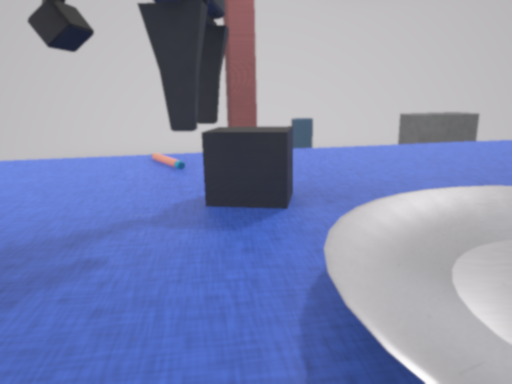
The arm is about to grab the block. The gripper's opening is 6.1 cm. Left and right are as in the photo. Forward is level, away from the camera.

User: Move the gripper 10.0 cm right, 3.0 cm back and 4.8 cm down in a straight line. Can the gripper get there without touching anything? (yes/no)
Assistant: no
